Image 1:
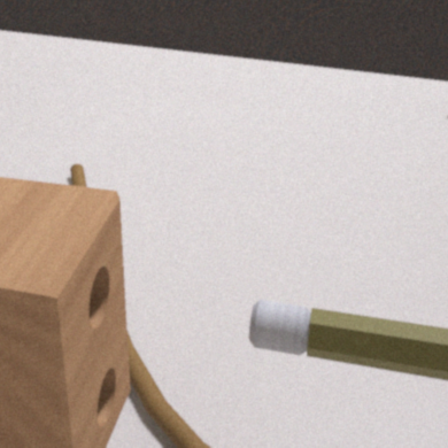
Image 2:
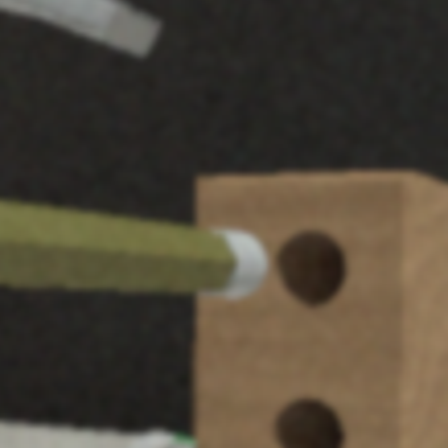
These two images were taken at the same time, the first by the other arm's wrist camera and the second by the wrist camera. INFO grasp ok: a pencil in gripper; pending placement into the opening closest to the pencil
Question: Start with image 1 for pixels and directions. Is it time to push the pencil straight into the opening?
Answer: Yes. It's lined up and straight, so guide it straight in.
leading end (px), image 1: (251, 322)
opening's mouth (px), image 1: (99, 297)
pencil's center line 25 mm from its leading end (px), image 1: (404, 347)
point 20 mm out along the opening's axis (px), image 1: (203, 315)
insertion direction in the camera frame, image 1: [-0.93, -0.11, 0.35]
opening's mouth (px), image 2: (310, 268)
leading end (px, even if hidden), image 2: (239, 265)
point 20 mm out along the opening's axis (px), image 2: (259, 264)
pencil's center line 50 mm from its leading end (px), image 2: (38, 247)
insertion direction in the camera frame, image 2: [0.50, -0.05, 0.87]
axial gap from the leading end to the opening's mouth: 28 mm
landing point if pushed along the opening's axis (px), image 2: (314, 271)
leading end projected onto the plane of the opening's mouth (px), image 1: (100, 296)
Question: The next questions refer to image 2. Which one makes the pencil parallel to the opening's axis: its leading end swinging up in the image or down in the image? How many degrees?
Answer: 0°
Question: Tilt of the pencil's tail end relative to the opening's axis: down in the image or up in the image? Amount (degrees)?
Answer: 0°
